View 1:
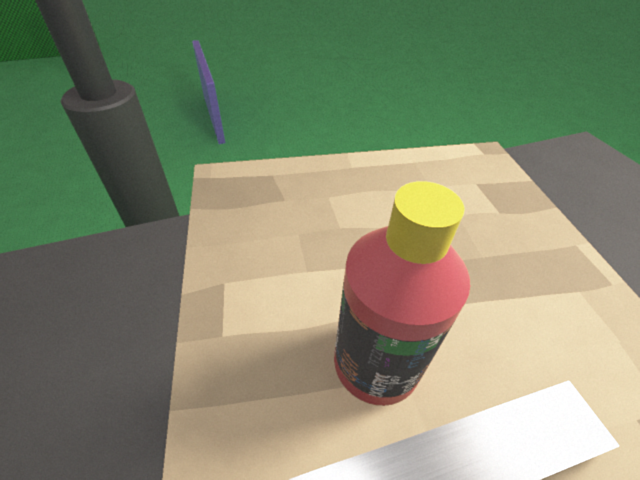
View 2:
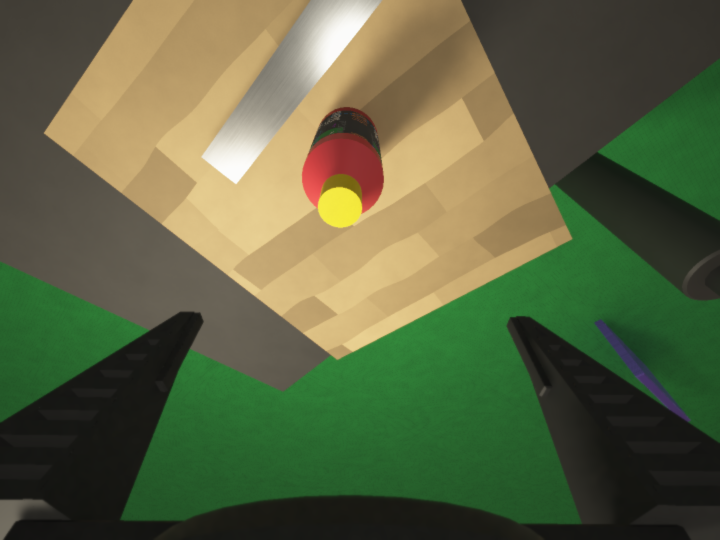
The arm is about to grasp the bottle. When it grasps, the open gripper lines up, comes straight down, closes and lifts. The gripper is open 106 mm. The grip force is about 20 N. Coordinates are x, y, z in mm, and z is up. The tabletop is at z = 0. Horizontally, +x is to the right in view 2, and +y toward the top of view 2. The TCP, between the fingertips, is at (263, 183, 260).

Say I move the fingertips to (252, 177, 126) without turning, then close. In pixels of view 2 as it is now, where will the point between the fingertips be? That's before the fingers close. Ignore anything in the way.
(341, 184)

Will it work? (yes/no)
yes
